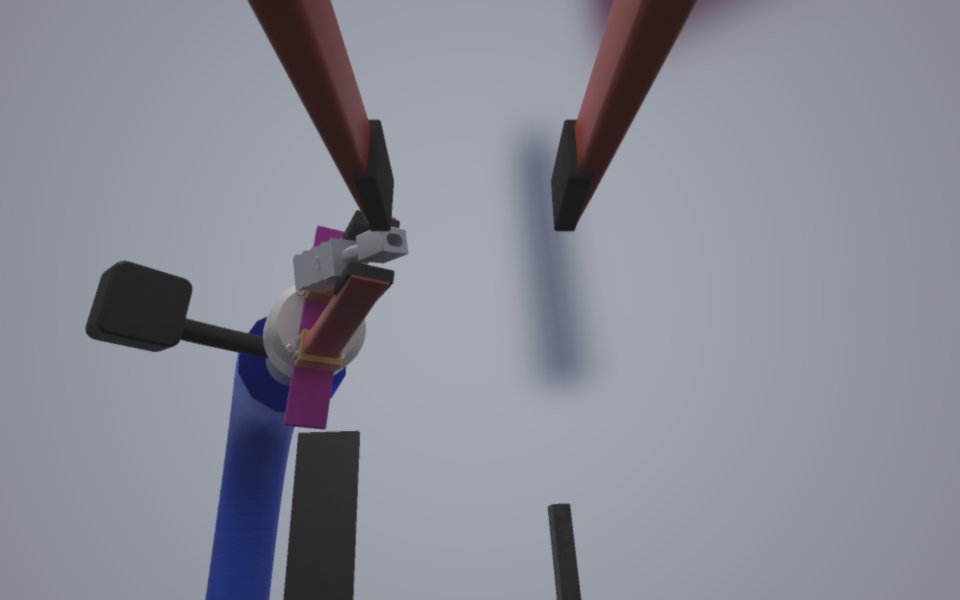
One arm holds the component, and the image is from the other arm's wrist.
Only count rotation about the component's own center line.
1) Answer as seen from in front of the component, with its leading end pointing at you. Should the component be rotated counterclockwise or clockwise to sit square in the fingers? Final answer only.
Clockwise
